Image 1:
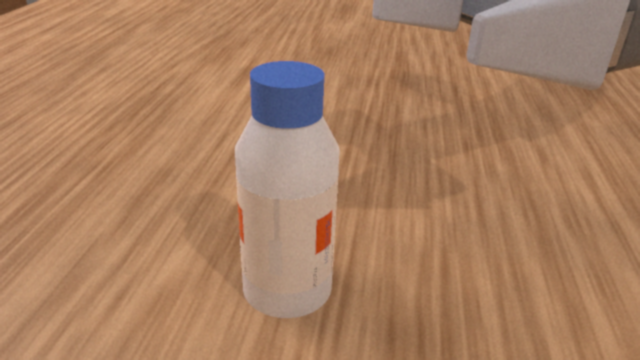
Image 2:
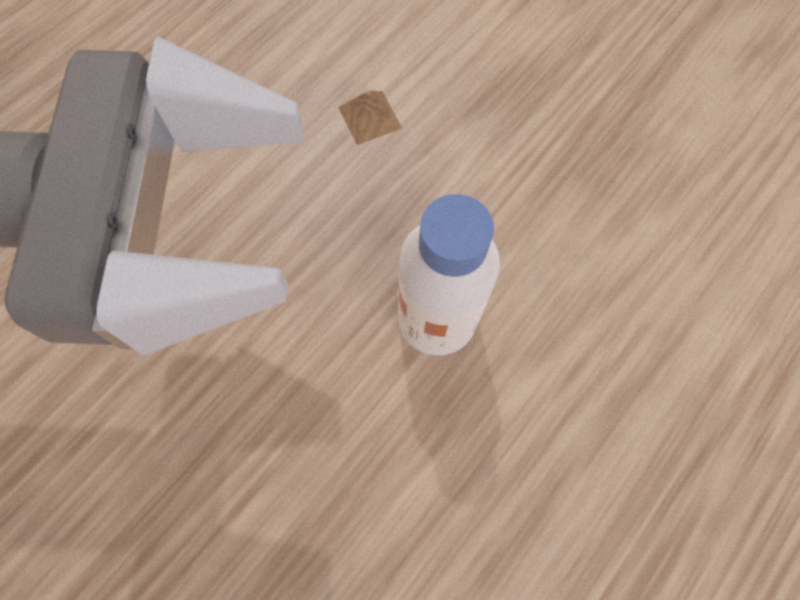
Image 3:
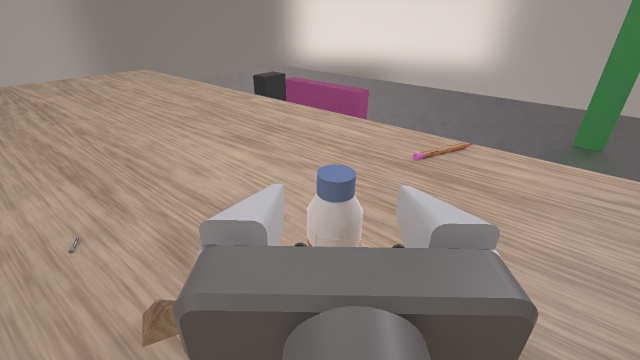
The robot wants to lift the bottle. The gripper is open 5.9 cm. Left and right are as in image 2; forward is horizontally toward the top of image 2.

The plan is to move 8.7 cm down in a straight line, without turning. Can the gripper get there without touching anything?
Yes
